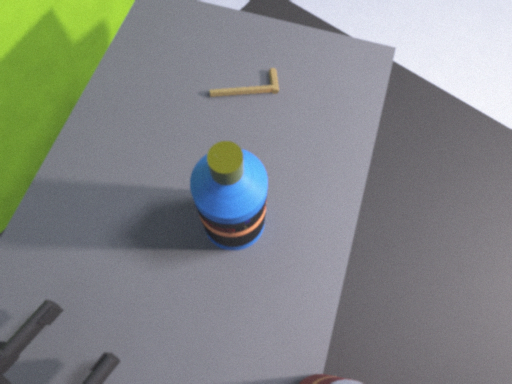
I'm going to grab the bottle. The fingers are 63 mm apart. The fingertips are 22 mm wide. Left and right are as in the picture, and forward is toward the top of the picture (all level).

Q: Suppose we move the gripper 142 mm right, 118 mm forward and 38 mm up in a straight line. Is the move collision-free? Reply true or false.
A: false
